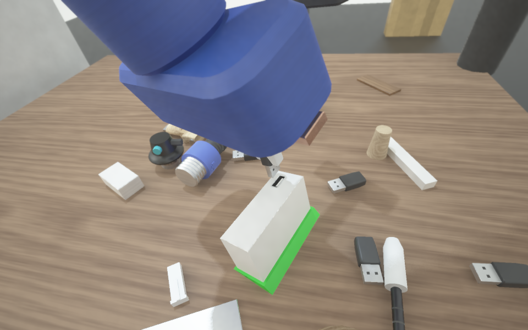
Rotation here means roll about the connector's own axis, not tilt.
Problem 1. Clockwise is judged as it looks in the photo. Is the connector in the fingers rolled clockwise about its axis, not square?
No
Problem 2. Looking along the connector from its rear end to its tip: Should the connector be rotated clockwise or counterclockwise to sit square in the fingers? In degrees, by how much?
Clockwise, 13.1°
